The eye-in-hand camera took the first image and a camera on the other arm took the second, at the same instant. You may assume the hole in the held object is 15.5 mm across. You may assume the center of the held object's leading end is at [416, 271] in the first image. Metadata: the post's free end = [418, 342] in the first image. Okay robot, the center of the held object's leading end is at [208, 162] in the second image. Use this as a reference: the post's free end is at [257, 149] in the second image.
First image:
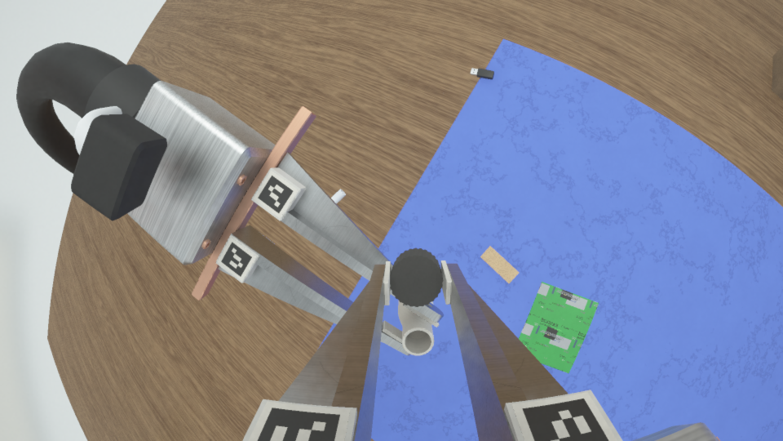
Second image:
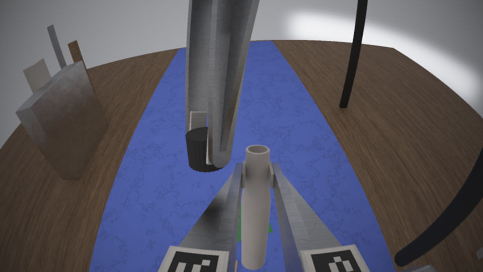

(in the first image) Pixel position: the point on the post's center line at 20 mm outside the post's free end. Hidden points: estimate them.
[419, 363]

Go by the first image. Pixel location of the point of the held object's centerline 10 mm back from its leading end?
[416, 277]

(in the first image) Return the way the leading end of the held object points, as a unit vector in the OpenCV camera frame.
[0.08, -0.09, 0.99]

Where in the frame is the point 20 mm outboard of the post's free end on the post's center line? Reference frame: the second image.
[258, 117]

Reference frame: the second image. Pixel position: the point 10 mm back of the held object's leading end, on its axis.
[206, 145]

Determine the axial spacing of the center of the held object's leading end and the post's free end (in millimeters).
0.6 mm

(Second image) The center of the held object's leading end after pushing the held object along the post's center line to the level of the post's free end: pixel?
[208, 163]

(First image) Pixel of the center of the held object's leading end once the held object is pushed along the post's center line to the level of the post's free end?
[416, 271]

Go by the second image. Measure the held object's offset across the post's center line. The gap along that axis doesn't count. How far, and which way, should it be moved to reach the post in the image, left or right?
28.7 mm right

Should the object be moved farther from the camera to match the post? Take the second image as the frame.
Yes

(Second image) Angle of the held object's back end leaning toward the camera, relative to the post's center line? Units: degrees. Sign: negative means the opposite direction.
3
